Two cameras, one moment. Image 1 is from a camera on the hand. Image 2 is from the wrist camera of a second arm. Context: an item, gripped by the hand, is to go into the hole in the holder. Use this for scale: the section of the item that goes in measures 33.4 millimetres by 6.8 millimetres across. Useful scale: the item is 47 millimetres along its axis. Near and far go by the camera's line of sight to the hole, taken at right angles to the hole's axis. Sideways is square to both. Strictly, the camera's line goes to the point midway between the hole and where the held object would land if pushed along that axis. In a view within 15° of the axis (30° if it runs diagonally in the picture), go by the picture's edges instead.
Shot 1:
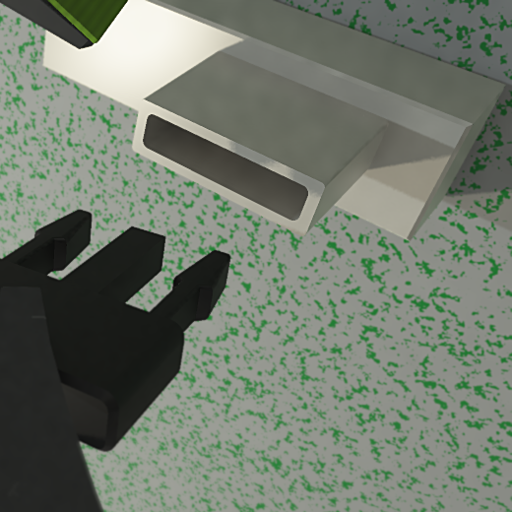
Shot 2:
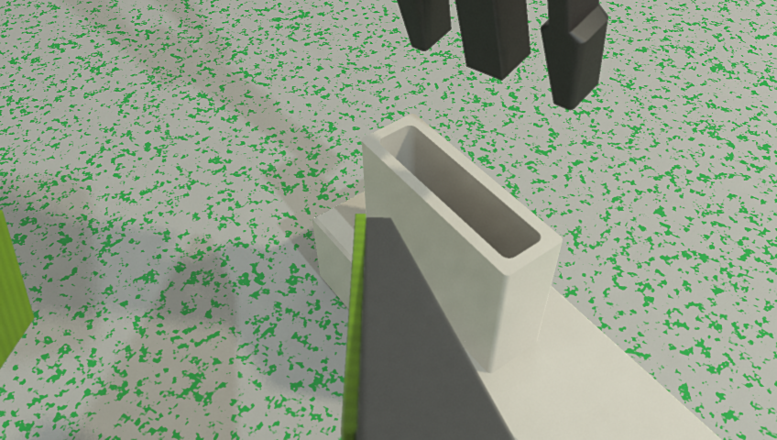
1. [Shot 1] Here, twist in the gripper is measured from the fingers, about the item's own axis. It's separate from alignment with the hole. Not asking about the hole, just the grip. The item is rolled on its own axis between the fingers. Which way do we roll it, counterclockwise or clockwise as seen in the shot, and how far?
Clockwise, 6°

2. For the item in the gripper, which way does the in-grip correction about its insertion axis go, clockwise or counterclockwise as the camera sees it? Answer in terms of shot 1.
clockwise

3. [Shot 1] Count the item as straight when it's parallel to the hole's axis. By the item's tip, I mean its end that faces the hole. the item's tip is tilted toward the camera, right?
no

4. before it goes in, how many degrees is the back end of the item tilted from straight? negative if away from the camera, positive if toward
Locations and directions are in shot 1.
+12°

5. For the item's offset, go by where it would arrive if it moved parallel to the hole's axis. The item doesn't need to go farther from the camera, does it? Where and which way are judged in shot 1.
No, it doesn't.

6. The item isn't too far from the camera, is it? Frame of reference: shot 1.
Yes, it is.

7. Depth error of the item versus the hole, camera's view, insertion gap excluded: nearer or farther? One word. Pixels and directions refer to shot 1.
farther

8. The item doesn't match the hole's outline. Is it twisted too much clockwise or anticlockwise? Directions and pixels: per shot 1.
anticlockwise

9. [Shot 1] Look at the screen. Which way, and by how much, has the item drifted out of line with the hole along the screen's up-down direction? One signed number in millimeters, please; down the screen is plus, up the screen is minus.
+3.1 mm

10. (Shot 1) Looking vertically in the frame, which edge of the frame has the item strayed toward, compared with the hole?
The bottom edge
